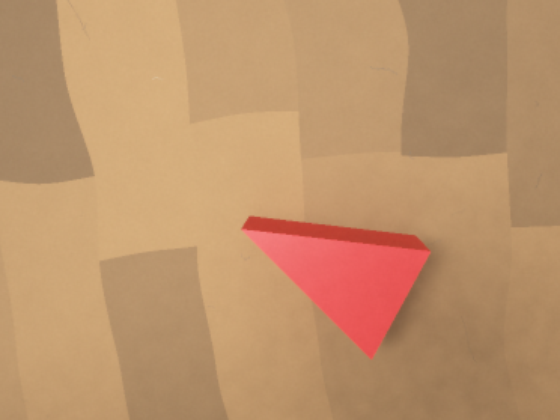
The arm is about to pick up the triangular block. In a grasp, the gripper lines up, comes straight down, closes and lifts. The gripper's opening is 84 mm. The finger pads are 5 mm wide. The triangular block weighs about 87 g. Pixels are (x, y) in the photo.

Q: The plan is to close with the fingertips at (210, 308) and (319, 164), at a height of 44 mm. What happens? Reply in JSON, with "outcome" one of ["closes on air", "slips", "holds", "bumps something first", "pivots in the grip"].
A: {"outcome": "closes on air"}
